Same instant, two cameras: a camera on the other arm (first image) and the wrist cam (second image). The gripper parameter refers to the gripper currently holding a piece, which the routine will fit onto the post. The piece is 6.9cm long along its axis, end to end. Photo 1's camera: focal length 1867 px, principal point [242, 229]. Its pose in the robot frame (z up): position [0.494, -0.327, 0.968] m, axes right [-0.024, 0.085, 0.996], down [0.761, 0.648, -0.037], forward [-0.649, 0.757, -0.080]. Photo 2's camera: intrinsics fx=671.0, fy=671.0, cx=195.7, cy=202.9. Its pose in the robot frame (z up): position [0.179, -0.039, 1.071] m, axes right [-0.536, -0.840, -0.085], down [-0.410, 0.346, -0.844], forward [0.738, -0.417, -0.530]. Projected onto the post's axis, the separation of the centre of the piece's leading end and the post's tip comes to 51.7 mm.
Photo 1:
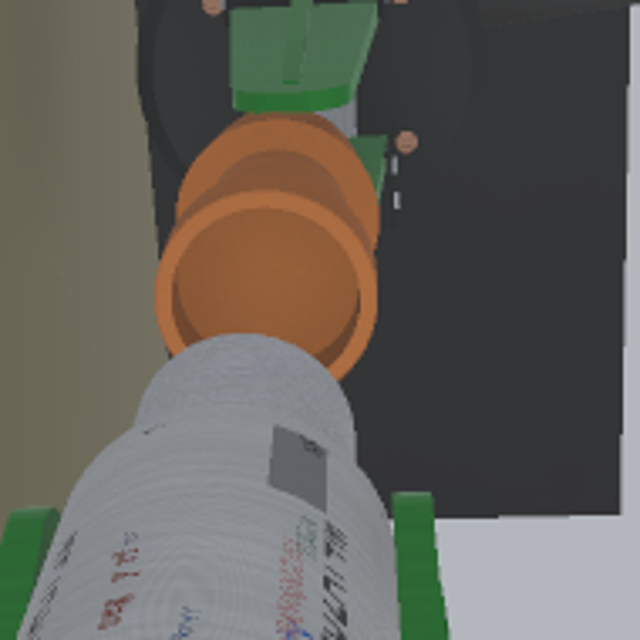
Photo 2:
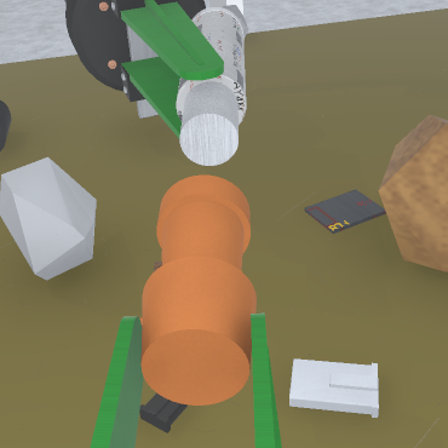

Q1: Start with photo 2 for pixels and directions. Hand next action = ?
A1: It's lined up and straight, so guide it straight on.
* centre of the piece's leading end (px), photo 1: [265, 299]
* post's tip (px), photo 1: [244, 438]
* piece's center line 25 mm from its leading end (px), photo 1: [272, 251]
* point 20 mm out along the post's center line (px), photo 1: [253, 377]
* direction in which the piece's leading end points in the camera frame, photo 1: [-0.05, 0.25, -0.97]
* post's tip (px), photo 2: [209, 140]
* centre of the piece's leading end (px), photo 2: [204, 213]
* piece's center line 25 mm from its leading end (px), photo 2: [201, 259]
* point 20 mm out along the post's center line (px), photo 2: [207, 165]
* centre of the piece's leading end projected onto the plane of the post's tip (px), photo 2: [209, 140]
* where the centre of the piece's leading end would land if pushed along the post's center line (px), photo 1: [244, 438]
